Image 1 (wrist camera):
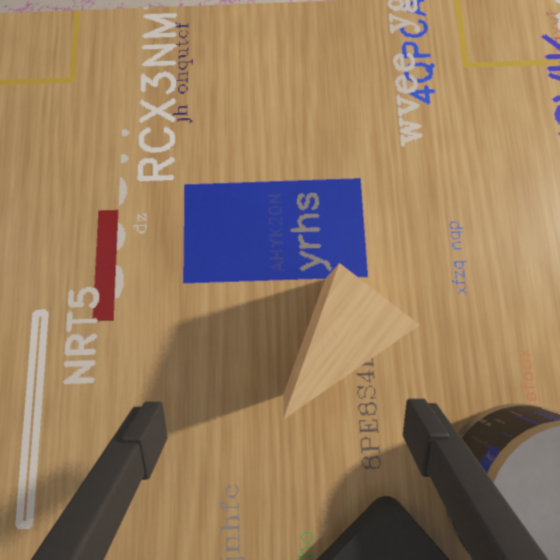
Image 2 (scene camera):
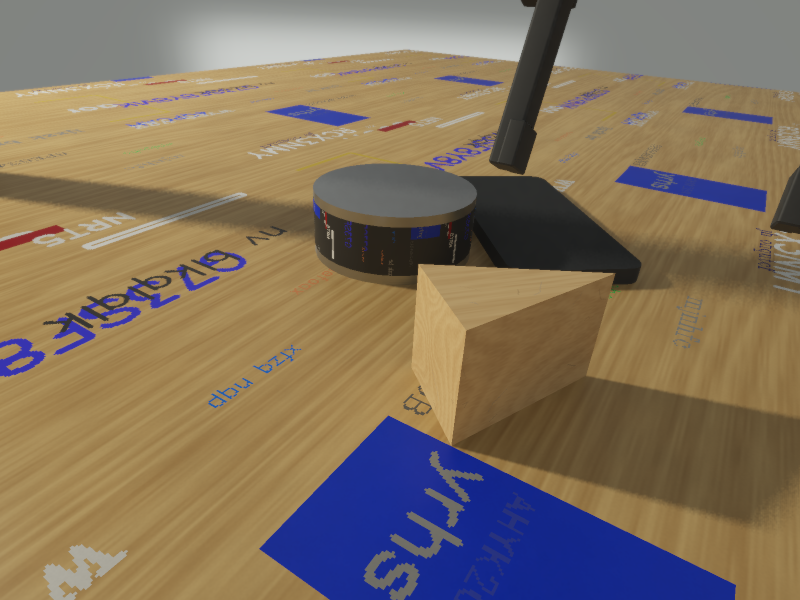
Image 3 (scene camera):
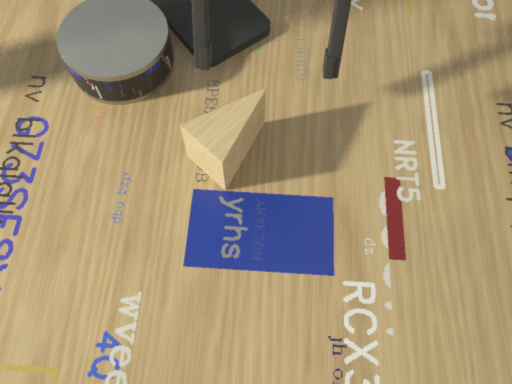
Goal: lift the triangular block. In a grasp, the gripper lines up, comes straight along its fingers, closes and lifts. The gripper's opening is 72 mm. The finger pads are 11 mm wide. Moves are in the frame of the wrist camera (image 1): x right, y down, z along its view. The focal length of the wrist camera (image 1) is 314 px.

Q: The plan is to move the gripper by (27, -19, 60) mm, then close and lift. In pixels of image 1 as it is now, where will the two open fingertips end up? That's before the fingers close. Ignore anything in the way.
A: (264, 327) and (410, 325)

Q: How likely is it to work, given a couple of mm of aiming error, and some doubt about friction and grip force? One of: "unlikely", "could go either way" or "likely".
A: likely

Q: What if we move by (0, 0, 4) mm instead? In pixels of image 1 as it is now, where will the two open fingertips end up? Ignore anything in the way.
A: (170, 414) and (398, 411)

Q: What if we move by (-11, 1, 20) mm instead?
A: (156, 396) and (352, 394)

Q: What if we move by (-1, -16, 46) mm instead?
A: (199, 338) and (360, 336)

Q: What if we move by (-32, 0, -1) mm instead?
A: (56, 421) and (296, 418)

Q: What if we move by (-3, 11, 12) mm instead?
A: (170, 437) and (381, 435)

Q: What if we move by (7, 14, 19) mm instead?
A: (204, 434) and (402, 431)

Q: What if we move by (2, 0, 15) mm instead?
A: (186, 401) and (392, 398)
